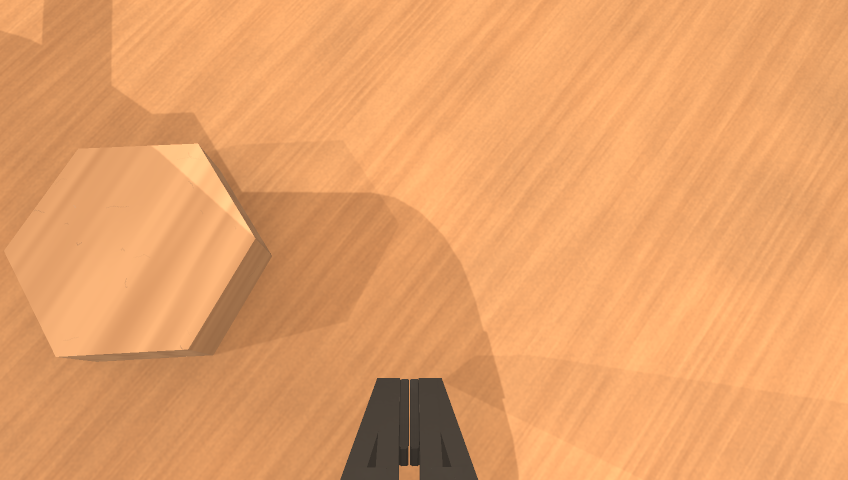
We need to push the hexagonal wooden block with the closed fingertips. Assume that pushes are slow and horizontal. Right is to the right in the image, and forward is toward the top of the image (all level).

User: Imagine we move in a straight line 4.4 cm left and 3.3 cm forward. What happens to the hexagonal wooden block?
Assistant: It slides, and turns counterclockwise by about 20° (seen from above).
